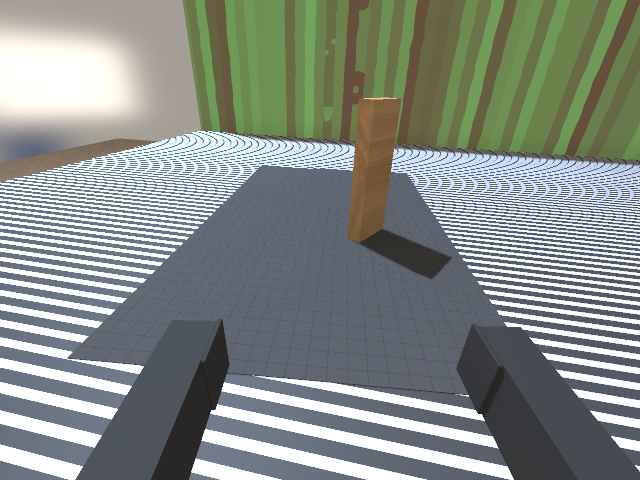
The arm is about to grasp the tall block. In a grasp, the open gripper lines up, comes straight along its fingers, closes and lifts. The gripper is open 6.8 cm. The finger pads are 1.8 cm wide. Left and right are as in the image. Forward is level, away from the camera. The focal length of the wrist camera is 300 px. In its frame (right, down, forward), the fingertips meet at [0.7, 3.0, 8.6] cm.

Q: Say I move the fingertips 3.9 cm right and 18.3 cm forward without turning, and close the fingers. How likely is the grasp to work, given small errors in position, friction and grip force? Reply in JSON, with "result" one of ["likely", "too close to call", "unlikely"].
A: {"result": "likely"}
